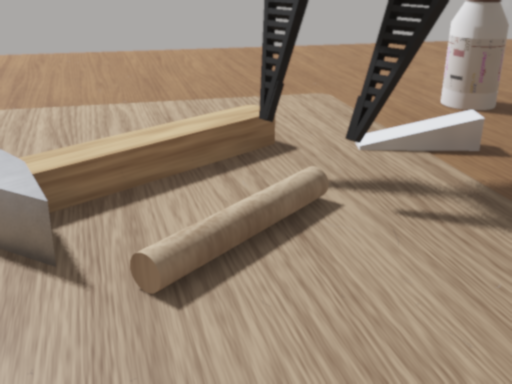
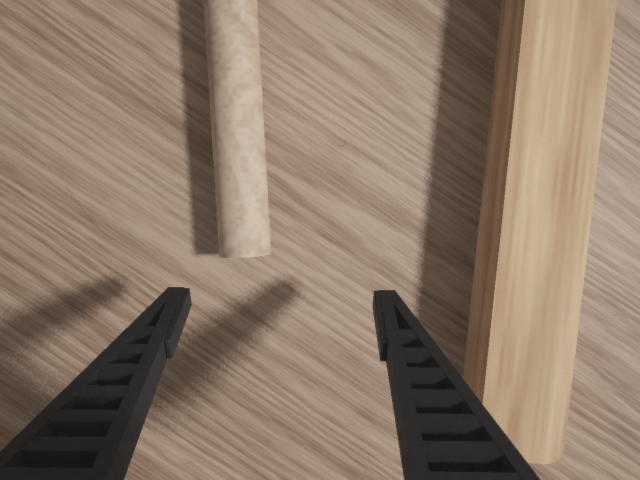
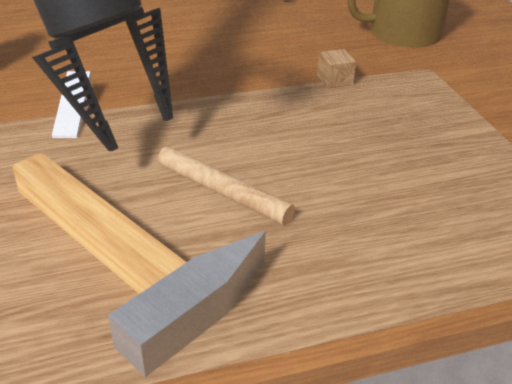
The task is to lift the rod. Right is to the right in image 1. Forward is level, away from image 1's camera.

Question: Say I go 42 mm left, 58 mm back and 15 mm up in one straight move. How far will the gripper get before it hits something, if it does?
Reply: All the way
